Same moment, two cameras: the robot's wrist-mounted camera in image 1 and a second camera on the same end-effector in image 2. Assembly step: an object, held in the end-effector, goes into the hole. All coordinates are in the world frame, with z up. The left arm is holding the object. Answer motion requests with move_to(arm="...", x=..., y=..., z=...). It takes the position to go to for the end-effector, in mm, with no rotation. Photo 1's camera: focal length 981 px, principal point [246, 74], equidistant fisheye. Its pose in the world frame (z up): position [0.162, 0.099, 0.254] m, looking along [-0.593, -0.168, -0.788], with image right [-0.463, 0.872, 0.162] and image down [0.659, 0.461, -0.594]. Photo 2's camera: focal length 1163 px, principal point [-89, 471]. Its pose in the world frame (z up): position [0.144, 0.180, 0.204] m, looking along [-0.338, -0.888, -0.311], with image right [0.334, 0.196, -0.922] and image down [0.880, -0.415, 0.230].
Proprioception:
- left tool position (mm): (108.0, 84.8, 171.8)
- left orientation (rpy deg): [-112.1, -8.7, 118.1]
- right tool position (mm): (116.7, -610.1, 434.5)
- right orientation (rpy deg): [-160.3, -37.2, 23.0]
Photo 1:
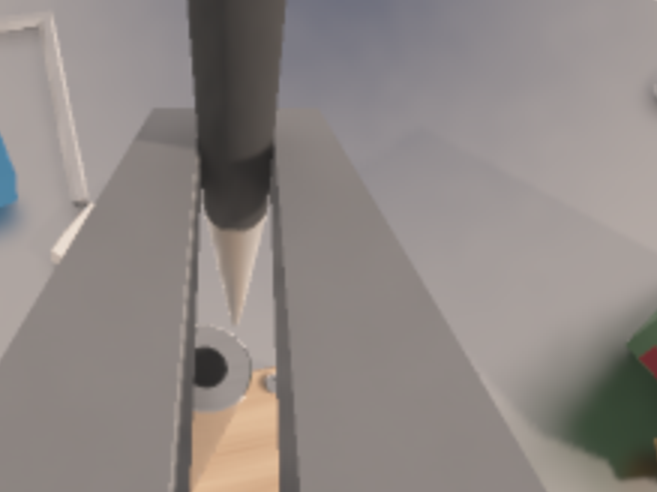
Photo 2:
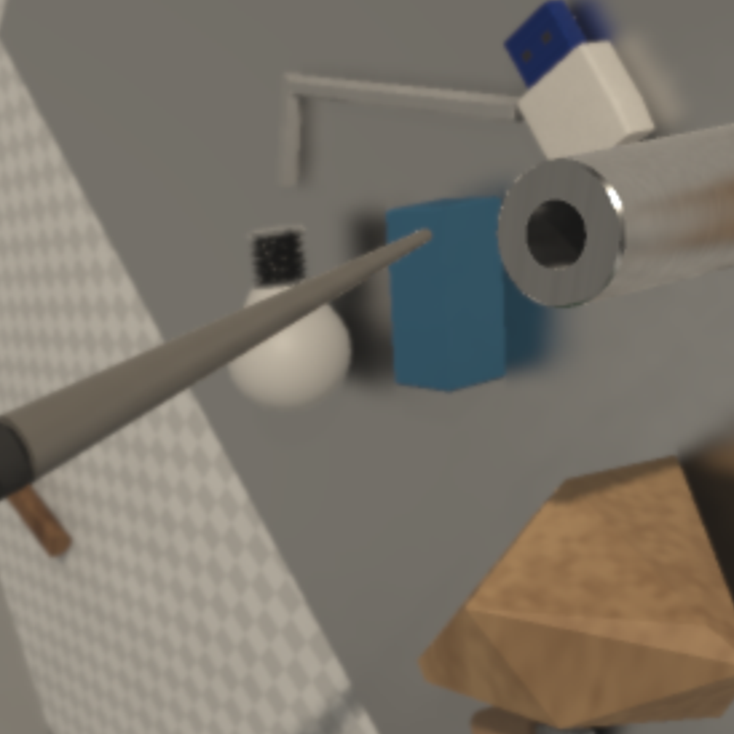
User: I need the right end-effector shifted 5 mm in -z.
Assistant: move_to(arm="right", x=116.7, y=-610.1, z=429.5)
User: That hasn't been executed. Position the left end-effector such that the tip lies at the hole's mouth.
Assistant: move_to(arm="left", x=110.7, y=83.4, z=153.8)
